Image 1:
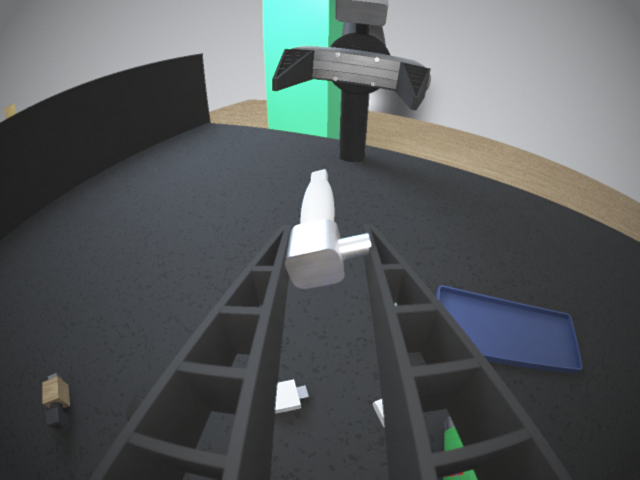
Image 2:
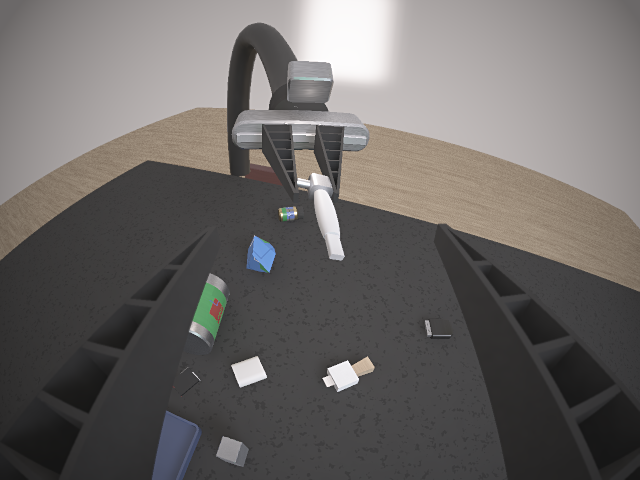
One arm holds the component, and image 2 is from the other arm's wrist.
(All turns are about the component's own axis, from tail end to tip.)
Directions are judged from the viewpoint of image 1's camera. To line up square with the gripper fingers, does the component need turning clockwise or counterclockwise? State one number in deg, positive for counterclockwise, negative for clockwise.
-13.8

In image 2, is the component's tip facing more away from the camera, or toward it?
Toward

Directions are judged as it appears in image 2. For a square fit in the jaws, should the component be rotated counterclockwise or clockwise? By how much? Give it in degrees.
13.8° counterclockwise
